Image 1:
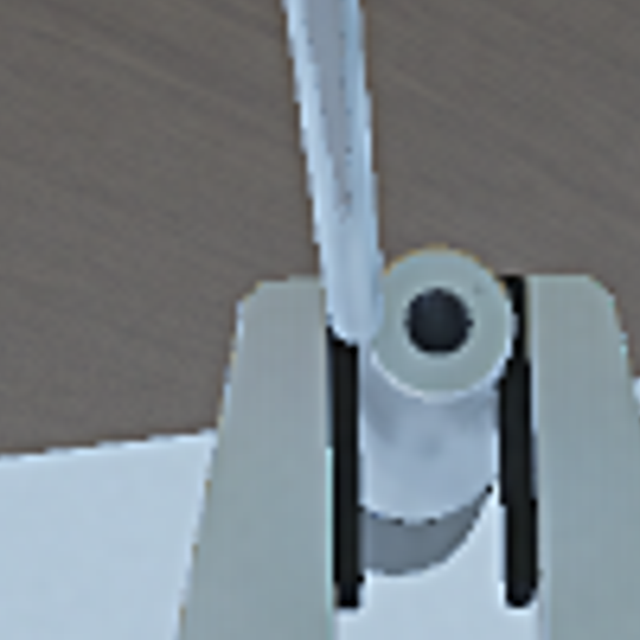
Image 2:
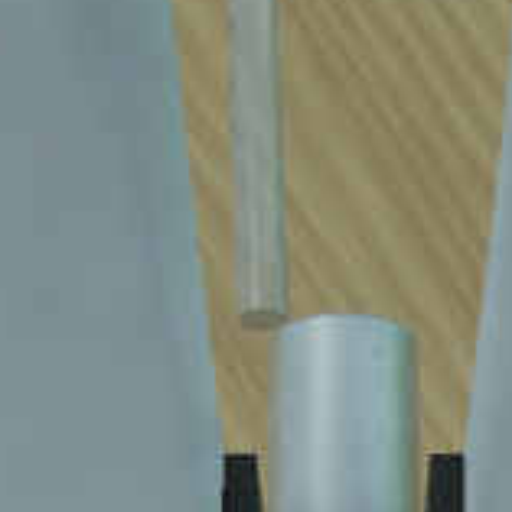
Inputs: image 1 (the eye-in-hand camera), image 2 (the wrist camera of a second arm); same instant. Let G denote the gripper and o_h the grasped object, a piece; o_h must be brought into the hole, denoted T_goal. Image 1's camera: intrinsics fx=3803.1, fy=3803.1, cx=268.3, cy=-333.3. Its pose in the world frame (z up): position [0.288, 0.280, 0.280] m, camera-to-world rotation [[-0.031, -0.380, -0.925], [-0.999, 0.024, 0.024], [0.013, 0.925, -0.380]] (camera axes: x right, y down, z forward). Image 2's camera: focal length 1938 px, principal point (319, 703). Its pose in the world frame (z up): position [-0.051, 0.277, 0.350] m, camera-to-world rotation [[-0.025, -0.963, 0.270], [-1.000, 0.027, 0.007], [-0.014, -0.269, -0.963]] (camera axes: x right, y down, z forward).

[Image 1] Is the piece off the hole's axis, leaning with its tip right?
Yes
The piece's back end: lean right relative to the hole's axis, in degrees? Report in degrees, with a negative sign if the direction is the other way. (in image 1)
-3
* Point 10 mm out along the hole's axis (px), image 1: (444, 300)
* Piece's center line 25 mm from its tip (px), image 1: (346, 229)
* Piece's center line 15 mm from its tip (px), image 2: (257, 144)
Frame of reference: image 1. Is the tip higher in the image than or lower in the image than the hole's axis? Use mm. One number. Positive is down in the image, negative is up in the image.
0
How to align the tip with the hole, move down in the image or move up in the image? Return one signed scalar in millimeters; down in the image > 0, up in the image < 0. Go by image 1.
0
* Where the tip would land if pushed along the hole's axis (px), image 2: (263, 342)
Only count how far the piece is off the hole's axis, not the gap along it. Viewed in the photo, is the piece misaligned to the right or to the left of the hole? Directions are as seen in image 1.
Left
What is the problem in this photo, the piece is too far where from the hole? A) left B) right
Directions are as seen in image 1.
A
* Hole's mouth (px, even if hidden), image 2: (343, 340)
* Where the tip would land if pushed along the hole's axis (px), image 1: (355, 319)
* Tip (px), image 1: (356, 315)
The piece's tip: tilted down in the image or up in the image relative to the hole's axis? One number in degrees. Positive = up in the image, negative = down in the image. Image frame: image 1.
-4
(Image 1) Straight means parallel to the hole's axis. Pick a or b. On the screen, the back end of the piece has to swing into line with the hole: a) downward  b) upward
a
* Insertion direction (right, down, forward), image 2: [0.00, 0.98, -0.20]
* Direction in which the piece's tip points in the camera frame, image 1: [0.05, 0.39, 0.92]
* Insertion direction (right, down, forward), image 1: [0.00, 0.32, 0.95]
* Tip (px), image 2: (263, 320)
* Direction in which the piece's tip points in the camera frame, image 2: [0.04, 0.96, -0.28]
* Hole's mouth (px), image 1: (438, 322)
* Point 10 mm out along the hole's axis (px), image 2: (343, 216)
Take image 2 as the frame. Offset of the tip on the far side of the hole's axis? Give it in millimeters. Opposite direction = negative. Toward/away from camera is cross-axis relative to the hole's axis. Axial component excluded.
0
